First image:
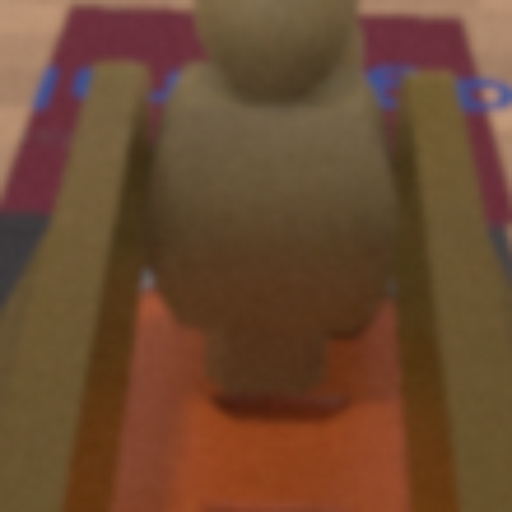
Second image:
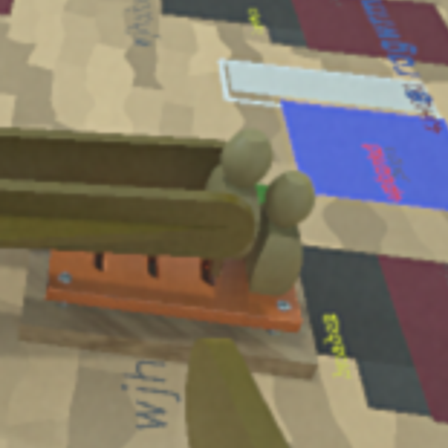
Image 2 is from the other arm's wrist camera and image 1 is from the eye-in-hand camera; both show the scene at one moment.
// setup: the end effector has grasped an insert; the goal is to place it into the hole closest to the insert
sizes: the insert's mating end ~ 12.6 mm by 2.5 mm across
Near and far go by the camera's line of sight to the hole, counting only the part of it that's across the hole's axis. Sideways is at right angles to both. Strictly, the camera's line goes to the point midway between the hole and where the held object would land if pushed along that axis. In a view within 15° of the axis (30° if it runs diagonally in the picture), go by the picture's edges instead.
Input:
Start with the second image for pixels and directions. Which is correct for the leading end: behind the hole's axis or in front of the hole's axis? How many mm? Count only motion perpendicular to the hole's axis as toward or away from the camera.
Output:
Behind, 2.0 mm
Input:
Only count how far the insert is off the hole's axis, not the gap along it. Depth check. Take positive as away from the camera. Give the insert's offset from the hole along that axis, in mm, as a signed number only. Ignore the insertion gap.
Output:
+2.0
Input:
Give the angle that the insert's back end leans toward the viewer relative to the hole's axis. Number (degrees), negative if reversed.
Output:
0.0
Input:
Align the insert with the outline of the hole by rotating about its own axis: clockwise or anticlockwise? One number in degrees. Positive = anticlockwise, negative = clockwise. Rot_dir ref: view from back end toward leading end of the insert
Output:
0.0
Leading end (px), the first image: (265, 386)
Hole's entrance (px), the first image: (279, 408)
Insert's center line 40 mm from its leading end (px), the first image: (275, 35)
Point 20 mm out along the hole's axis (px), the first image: (285, 244)
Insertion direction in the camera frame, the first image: [-0.03, 0.95, 0.31]
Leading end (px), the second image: (213, 265)
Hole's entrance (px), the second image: (206, 270)
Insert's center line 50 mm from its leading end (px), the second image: (252, 139)
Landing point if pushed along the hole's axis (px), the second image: (212, 268)
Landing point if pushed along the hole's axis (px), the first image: (264, 396)
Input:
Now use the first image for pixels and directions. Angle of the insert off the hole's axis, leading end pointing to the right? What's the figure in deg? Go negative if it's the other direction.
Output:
0.0
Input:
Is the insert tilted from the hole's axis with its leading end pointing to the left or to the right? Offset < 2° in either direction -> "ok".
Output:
ok
